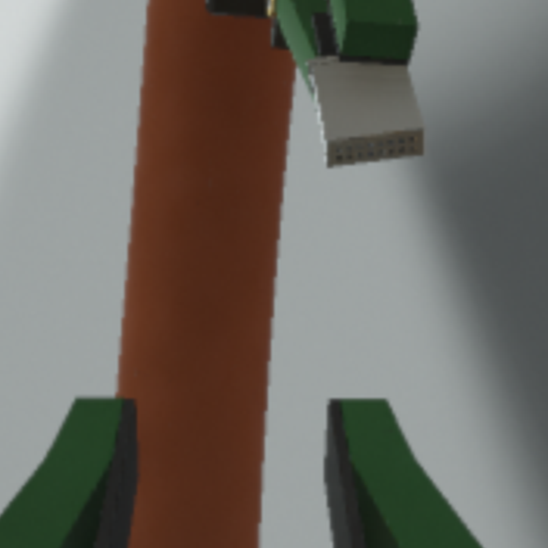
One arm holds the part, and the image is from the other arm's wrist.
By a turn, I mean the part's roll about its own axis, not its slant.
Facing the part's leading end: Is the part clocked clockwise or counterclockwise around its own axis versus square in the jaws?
Counterclockwise
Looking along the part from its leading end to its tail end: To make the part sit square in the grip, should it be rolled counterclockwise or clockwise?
Clockwise
